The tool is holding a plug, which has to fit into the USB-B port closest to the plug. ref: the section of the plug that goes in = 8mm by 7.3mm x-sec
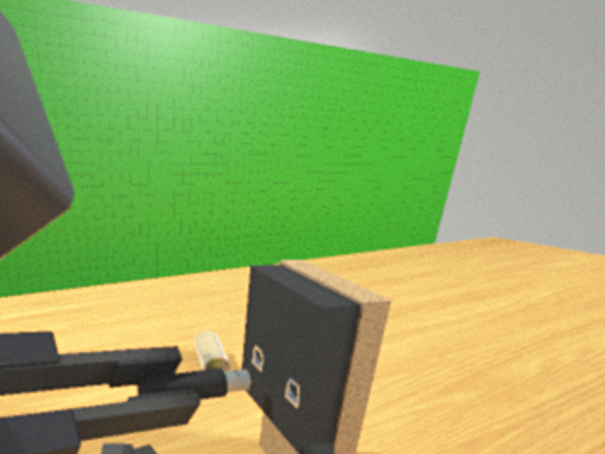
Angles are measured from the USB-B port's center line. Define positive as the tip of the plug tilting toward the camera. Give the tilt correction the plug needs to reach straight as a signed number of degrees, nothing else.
-3.9

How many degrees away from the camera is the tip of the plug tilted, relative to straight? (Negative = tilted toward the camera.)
-3.9°

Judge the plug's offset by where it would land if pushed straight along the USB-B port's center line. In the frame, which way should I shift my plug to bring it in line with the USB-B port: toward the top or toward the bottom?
top

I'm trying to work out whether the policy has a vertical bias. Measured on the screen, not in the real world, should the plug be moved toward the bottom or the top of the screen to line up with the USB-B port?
Top

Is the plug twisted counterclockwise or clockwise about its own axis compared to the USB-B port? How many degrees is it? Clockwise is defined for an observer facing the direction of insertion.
Hard to tell from this view: probably between 29.0° clockwise and 18.0° counterclockwise. A closer look or another angle would help.

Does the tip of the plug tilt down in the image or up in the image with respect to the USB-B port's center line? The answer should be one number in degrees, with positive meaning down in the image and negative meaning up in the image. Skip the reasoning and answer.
-0.8

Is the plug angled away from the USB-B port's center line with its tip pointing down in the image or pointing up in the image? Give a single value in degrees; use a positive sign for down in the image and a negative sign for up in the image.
-0.8

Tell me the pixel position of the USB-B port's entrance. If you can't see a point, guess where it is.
(257, 358)

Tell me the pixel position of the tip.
(247, 378)

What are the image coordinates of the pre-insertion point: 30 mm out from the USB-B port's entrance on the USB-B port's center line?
(199, 364)

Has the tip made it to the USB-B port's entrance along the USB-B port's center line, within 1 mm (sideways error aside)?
No

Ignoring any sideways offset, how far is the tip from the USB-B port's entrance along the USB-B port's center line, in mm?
9.0 mm

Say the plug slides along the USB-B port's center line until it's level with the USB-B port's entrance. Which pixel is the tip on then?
(265, 376)

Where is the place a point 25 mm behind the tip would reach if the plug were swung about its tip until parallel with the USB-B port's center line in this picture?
(197, 384)

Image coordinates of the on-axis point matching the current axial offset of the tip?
(240, 359)
